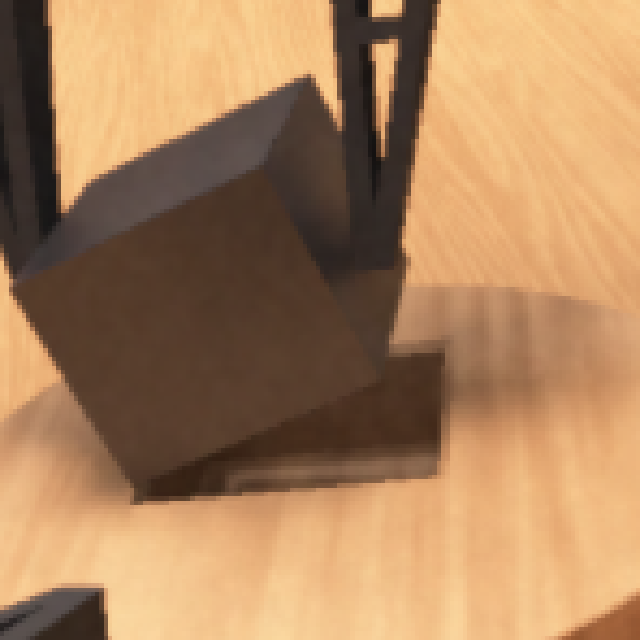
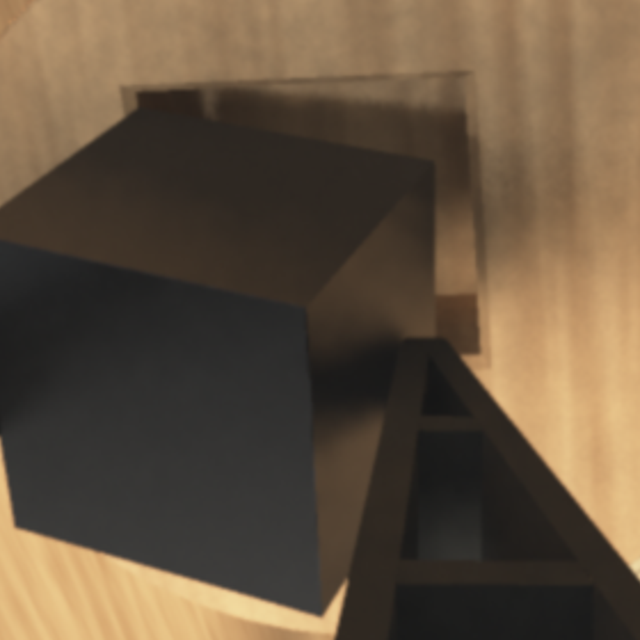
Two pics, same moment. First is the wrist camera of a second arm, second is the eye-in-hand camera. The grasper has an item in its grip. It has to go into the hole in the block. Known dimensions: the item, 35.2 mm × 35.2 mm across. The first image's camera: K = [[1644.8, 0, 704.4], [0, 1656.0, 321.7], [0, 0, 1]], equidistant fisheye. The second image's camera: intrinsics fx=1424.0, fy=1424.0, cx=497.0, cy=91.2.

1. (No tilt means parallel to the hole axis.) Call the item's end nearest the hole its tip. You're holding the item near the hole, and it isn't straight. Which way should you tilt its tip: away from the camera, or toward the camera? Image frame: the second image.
away

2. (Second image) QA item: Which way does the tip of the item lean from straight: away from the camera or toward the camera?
The tip leans 6.0° toward the camera.

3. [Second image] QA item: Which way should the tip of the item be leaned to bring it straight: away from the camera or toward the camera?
The tip should be leaned 6.0° away from the camera.

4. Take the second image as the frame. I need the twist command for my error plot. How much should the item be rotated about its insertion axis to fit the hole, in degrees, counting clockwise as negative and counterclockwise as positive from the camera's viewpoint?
3.5°

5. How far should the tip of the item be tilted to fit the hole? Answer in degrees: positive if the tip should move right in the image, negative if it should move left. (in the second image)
-19.2°

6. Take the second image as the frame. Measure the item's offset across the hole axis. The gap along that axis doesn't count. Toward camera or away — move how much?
1.4 mm toward the camera.

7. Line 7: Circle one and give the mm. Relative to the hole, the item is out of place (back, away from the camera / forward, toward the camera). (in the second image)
Back, away from the camera, 1.4 mm

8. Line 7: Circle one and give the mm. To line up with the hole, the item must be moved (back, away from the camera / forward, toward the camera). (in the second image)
Forward, toward the camera, 1.4 mm

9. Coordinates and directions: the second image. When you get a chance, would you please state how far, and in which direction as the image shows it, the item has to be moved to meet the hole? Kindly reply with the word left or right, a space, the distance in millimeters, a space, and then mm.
right 1.6 mm
